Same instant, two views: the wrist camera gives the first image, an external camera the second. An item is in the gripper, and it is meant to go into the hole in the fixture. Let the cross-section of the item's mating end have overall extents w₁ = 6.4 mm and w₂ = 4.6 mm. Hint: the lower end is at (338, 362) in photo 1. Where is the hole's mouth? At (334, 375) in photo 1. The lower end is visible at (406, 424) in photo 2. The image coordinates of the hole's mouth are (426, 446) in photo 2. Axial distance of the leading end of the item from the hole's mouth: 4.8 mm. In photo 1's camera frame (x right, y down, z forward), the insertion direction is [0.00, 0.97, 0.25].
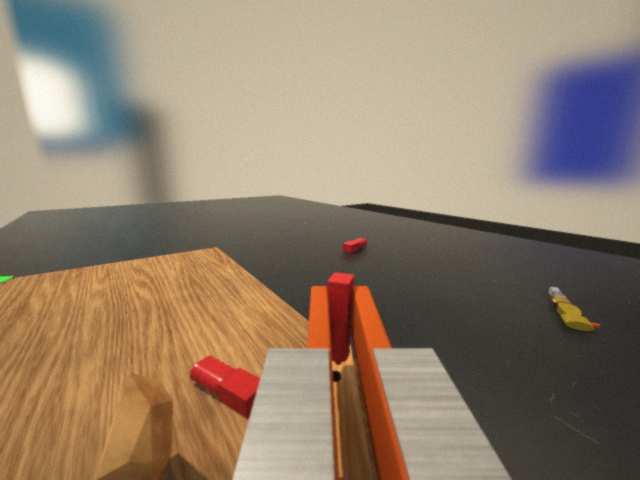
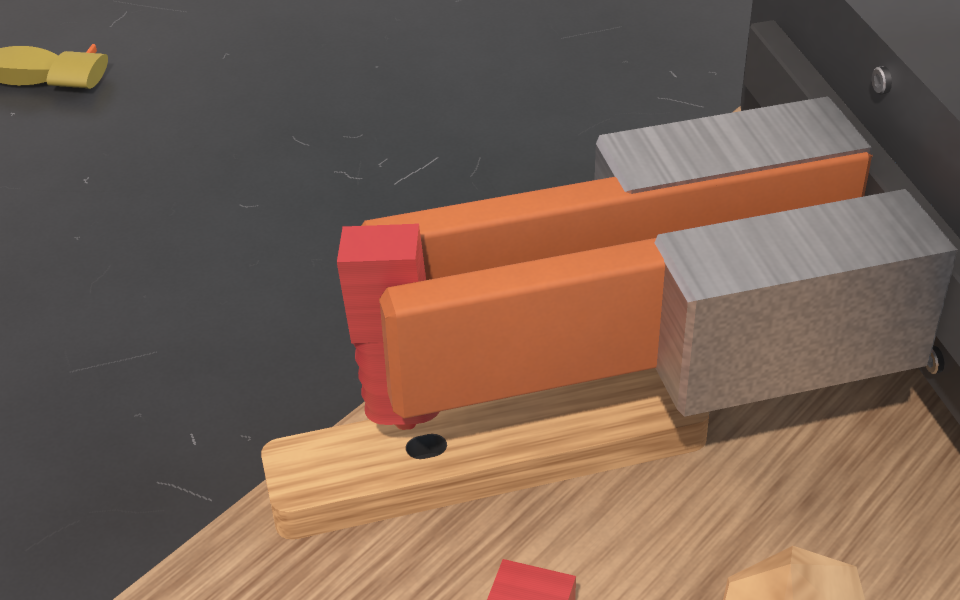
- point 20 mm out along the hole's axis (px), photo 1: (335, 337)
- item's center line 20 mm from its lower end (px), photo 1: (339, 323)
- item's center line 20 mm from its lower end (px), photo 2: (393, 343)
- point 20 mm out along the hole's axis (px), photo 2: (420, 366)
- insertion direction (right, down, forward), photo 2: [0.03, 0.75, 0.66]
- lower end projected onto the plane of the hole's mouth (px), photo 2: (407, 442)
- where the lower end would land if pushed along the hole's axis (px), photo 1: (338, 371)
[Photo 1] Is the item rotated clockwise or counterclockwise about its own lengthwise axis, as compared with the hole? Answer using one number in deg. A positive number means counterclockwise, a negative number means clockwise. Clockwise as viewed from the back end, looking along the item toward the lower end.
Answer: -17
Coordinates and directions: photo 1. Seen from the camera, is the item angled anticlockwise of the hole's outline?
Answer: No
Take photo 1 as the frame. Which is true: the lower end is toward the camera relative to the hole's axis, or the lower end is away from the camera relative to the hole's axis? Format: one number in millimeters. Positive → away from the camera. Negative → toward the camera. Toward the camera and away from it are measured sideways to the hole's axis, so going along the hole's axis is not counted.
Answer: +3
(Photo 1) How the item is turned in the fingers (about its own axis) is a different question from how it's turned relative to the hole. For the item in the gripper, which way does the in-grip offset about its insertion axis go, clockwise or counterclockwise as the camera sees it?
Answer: clockwise
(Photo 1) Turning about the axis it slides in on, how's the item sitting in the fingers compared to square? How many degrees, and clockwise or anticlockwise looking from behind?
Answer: 16 degrees clockwise
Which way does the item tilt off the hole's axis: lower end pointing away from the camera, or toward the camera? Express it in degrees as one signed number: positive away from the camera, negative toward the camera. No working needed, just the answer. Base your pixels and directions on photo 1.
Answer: -2
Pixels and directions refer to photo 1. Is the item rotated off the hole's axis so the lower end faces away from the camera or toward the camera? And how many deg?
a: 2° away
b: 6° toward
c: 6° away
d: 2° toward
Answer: d
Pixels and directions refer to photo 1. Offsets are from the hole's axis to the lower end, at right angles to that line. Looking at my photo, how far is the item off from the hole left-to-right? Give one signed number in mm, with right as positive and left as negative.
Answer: +2 mm
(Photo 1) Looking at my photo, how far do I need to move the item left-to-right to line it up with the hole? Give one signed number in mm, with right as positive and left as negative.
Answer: -2 mm
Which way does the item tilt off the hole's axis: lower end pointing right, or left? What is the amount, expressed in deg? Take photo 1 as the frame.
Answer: 1° left
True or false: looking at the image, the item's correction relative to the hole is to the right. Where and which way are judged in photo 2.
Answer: True
